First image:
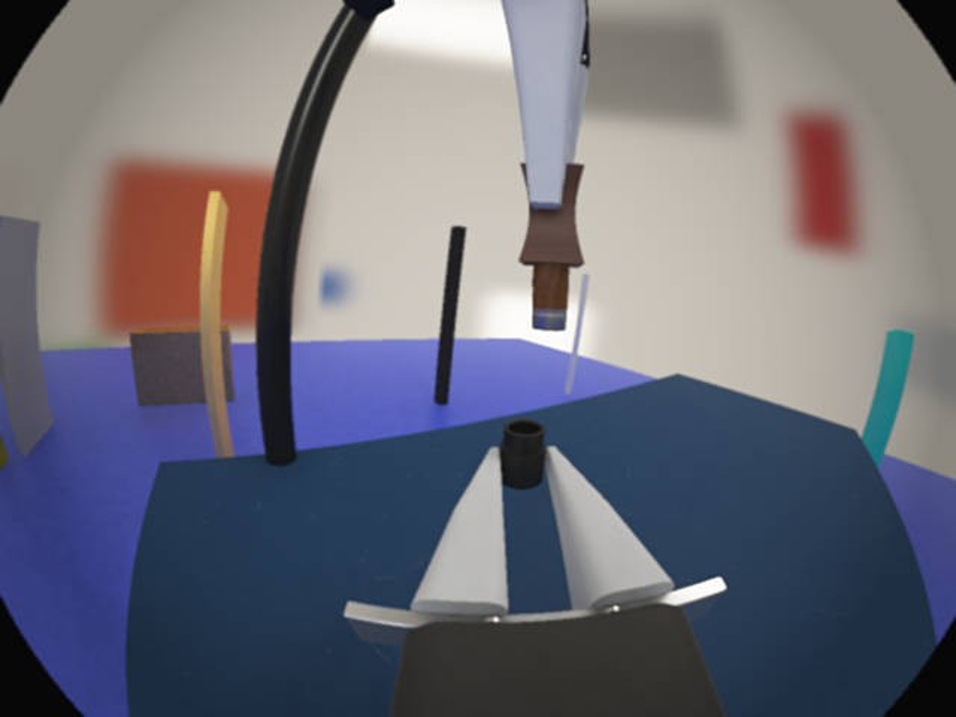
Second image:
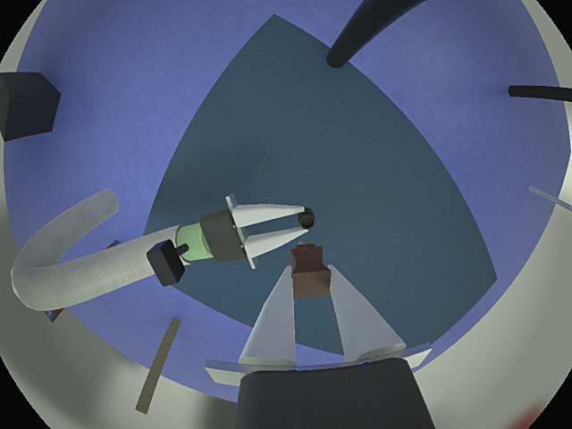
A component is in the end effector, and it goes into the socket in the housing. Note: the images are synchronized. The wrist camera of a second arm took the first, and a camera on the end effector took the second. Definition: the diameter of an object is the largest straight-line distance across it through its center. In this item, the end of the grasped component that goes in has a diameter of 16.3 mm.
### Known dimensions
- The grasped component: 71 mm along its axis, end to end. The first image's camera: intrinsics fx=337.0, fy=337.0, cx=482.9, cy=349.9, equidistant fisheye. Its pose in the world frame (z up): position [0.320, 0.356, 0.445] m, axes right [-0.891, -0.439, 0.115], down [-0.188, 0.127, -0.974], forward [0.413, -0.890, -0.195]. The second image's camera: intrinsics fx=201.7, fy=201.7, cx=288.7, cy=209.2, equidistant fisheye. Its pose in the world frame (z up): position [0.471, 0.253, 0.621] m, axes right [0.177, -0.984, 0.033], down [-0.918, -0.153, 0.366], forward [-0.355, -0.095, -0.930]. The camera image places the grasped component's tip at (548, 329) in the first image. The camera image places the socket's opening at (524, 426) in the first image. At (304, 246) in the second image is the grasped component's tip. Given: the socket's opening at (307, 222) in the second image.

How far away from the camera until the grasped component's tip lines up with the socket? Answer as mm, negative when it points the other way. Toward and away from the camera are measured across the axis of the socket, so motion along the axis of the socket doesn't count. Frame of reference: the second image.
-7.6
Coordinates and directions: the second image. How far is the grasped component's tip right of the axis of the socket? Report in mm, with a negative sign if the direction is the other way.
-9.8
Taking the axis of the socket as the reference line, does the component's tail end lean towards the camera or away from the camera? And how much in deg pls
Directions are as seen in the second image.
0°
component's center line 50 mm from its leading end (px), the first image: (552, 219)
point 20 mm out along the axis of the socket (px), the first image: (526, 390)
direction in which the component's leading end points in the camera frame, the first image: [-0.02, 0.98, 0.20]
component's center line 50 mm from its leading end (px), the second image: (309, 271)
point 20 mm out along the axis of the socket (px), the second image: (309, 227)
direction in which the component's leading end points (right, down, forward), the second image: [-0.01, -0.28, 0.96]
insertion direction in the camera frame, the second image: [-0.01, -0.28, 0.96]
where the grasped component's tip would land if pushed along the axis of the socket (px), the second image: (301, 229)
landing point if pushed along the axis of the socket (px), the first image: (541, 435)
